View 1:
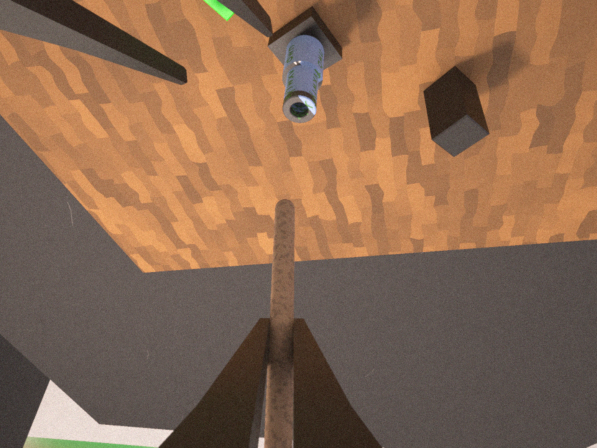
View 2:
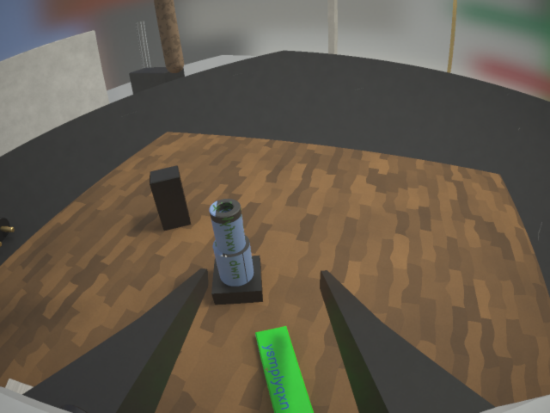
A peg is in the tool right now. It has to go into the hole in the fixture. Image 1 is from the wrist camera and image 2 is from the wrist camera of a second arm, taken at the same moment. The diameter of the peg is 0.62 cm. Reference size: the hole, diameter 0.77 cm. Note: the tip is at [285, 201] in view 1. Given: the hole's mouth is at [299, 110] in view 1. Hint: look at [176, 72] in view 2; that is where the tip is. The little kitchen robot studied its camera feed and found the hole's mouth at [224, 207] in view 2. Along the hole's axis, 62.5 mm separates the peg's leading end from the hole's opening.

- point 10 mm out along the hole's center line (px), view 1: [297, 125]
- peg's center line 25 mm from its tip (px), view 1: [283, 269]
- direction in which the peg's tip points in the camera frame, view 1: [0.00, -0.78, 0.62]
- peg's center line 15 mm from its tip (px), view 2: [168, 29]
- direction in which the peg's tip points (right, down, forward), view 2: [0.10, 0.83, 0.55]
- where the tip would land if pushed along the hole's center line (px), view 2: [205, 223]
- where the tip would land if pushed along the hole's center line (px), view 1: [298, 82]
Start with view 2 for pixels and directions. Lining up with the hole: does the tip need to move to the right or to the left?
right
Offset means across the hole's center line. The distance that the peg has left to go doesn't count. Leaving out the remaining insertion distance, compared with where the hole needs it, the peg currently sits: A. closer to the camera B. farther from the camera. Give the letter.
A
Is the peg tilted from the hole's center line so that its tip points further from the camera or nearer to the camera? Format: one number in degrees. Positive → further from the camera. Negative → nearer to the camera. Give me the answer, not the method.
-2.4
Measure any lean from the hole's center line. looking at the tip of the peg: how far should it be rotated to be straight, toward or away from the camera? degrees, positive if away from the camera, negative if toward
+2.4°
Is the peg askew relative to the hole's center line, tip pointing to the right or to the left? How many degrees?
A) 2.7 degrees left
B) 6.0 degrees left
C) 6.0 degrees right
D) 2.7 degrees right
D
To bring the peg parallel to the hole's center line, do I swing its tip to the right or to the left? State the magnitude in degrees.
left, 2.7 degrees
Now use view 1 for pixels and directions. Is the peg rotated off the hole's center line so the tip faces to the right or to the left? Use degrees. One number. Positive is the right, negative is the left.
-3.6
